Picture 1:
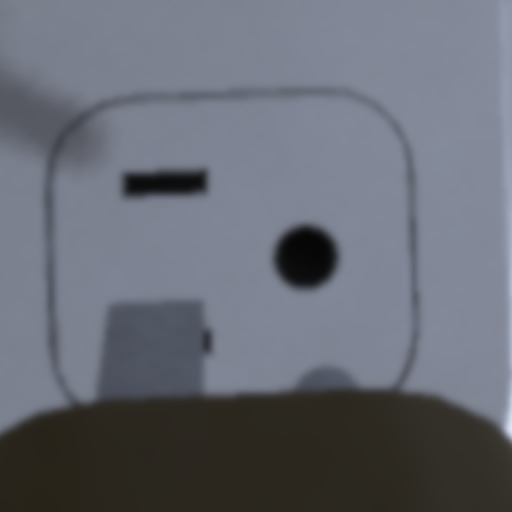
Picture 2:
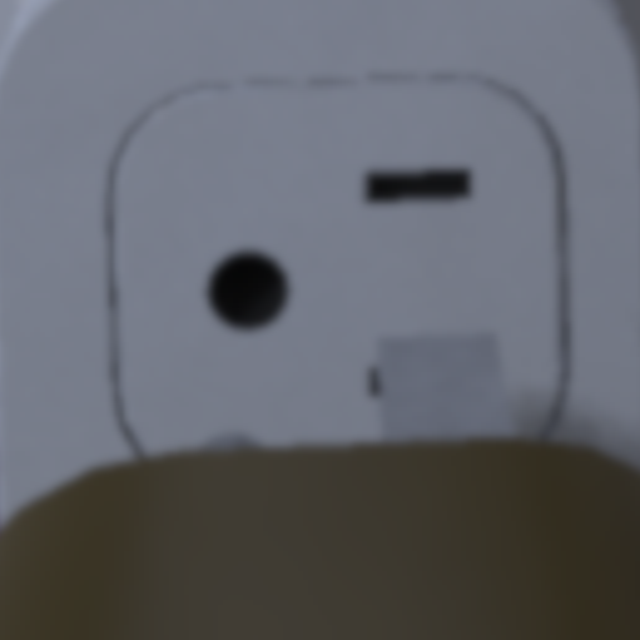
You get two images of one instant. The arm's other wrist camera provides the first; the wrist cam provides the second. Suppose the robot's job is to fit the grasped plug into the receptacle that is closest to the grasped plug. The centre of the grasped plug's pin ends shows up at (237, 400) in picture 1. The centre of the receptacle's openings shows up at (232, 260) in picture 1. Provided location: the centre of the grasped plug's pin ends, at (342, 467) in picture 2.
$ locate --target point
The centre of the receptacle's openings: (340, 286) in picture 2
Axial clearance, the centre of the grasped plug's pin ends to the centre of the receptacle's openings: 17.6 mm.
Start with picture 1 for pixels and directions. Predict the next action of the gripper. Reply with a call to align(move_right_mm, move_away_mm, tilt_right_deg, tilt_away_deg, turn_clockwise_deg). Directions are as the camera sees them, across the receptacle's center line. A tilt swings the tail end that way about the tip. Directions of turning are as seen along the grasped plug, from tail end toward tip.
align(-0.2, 0.1, 0, -1, 0)
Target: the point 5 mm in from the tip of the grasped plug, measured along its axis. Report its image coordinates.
(238, 453)
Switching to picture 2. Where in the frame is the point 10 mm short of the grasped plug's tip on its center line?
(345, 600)
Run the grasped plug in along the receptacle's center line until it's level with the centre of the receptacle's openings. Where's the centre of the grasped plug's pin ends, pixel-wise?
(337, 288)
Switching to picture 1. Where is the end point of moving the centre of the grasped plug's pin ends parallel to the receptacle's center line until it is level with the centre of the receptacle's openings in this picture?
(234, 259)
